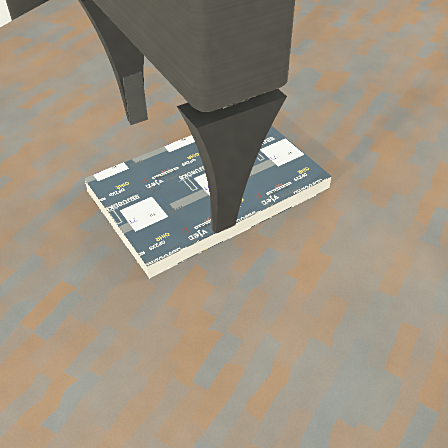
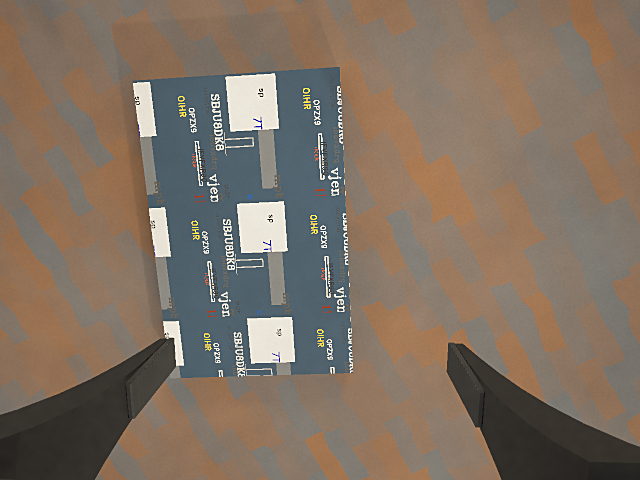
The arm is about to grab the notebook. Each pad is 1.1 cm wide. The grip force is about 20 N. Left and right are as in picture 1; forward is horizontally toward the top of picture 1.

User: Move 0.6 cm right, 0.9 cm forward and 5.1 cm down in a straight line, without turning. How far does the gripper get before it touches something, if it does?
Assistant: About 4.6 cm
